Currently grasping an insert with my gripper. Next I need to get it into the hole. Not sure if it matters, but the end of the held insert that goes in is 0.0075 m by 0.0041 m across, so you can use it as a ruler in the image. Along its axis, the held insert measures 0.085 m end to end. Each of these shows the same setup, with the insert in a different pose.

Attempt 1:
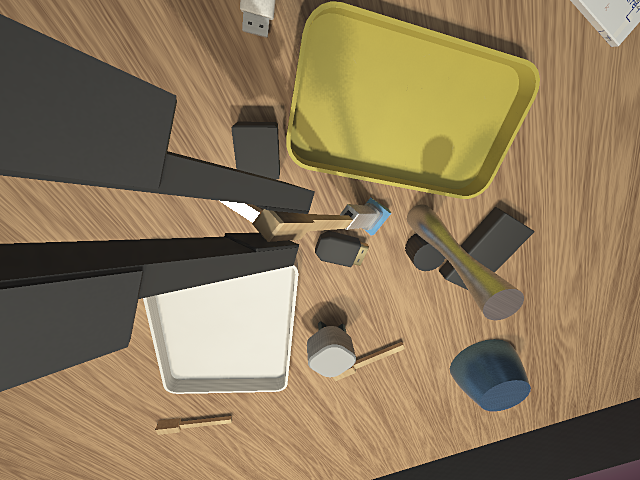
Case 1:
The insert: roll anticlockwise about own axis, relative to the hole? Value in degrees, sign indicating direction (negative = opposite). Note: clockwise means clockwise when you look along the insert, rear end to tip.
-5
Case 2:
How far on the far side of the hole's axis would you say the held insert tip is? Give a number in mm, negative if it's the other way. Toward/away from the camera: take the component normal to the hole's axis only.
-0.9
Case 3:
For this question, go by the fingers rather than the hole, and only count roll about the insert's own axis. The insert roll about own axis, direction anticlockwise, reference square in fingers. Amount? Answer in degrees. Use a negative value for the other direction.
-26
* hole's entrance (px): (346, 216)
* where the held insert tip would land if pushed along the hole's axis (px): (348, 222)
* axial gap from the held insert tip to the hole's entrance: 1.5 mm

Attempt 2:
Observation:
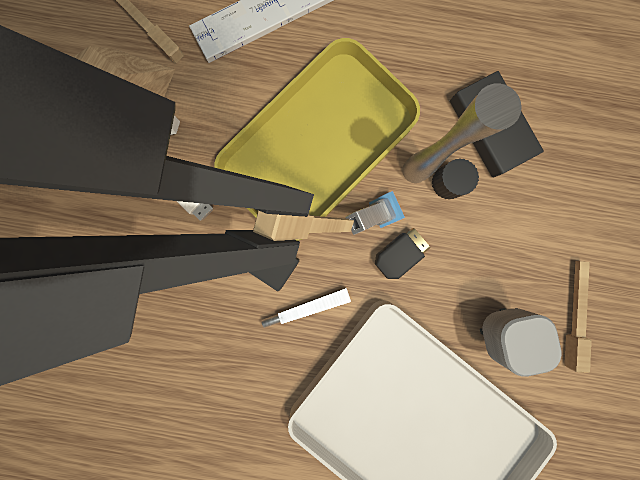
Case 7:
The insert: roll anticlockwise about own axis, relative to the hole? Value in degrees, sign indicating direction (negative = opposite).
-41
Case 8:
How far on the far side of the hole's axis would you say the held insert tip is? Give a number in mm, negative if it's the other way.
-1.5
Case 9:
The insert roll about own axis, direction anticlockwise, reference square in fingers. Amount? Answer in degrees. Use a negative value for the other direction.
0
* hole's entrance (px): (354, 223)
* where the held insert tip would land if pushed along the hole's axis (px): (356, 222)
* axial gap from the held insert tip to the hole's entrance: 8.8 mm

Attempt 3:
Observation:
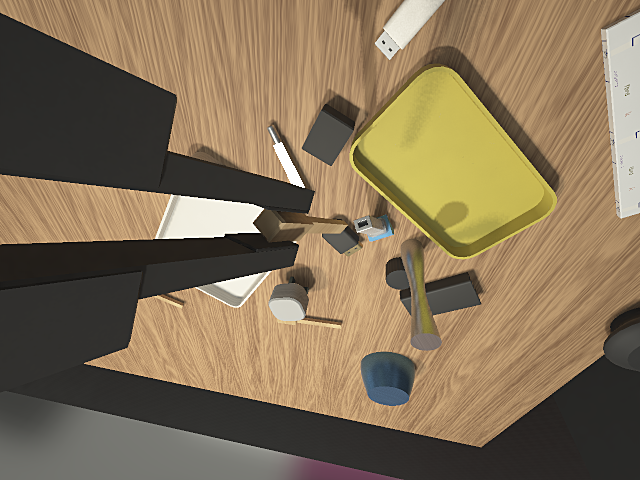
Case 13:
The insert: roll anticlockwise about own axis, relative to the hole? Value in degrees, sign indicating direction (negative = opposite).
27
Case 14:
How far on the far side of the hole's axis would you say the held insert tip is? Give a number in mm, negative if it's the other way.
-2.3
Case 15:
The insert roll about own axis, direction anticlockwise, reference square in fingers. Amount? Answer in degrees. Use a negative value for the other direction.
-27
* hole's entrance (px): (362, 223)
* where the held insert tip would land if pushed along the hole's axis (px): (363, 231)
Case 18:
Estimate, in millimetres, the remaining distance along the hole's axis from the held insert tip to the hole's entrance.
Can't tell exactly at this size: roughly 29 to 53 mm. A closer look would help.
